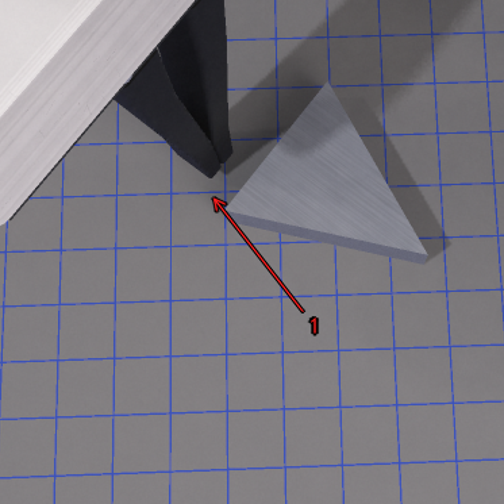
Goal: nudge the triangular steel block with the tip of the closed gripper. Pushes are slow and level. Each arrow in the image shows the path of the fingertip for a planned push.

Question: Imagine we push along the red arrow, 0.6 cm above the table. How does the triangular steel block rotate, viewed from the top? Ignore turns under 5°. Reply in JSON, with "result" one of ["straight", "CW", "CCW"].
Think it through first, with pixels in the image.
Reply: The push goes from (302, 311) to (214, 198).
In the image, it goes mostly up.
The center of mass is at (326, 187).
The push's line passes left of the center of mass.
Pushing up, left of the center of mass, turns it clockwise.
Answer: {"result": "CW"}
